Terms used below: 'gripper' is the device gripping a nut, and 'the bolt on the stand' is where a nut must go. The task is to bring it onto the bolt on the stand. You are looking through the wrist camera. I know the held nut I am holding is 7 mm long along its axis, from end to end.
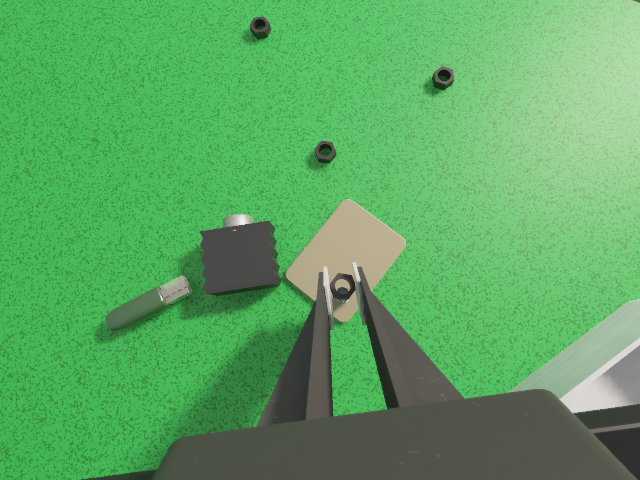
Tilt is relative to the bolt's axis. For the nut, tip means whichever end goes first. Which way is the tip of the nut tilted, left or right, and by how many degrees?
Left, 8.2 degrees

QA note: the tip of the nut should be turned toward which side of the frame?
Right

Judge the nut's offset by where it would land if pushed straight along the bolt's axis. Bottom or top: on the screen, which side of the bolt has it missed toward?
top

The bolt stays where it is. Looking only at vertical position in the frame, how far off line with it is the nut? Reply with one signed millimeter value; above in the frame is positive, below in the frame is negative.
+4 mm

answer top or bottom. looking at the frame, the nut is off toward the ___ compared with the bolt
top
